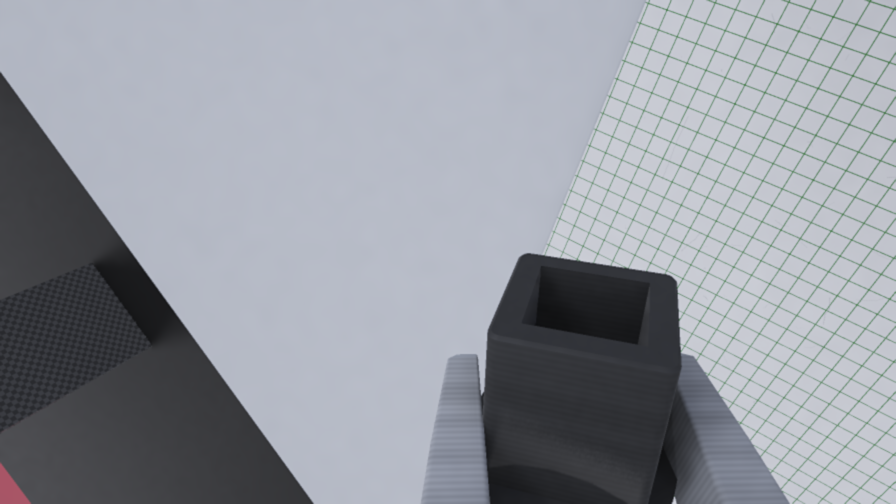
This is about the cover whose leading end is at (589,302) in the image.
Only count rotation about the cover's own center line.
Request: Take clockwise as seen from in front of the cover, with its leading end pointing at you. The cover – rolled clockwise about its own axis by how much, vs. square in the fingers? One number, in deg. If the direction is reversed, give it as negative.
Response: 19
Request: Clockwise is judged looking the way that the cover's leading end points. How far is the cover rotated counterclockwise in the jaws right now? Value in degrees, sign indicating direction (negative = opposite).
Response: 19
